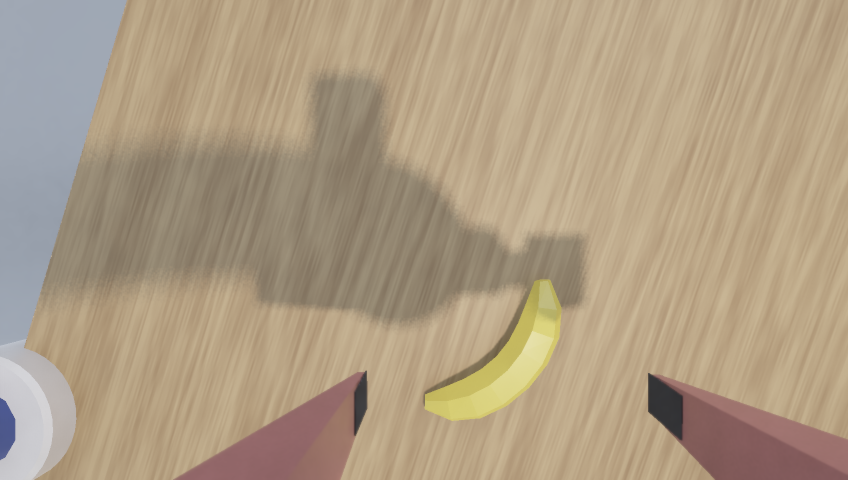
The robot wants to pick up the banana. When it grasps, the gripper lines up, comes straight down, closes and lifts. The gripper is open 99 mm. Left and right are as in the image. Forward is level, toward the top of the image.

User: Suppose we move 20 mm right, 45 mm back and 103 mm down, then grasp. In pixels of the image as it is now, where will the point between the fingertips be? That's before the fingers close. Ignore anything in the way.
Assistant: (514, 402)

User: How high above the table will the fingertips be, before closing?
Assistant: 14 mm

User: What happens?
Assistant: It slips out of the fingers as they lift.
